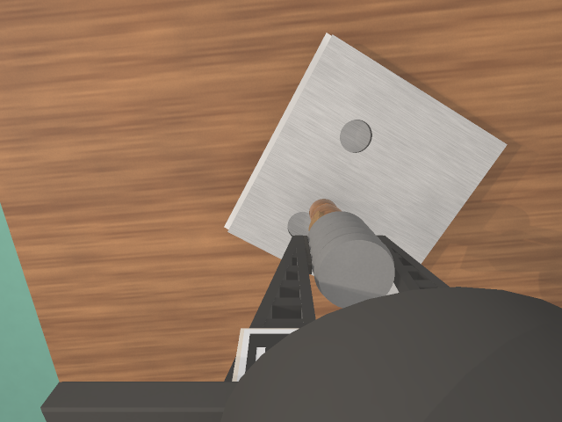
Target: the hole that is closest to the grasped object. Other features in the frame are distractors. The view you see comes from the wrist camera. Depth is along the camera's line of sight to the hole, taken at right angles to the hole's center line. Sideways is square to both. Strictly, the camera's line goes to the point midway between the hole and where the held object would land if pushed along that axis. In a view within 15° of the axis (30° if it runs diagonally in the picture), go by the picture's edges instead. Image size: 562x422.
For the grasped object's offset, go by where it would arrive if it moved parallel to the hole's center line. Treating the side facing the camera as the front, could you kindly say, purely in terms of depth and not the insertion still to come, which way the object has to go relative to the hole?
Toward the back
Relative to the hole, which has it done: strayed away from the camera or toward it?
toward
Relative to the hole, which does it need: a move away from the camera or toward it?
away
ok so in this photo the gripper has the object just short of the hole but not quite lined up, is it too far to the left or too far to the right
too far to the right
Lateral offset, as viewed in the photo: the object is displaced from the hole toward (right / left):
Right
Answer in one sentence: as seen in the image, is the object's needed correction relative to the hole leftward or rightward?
Its needed correction is leftward.
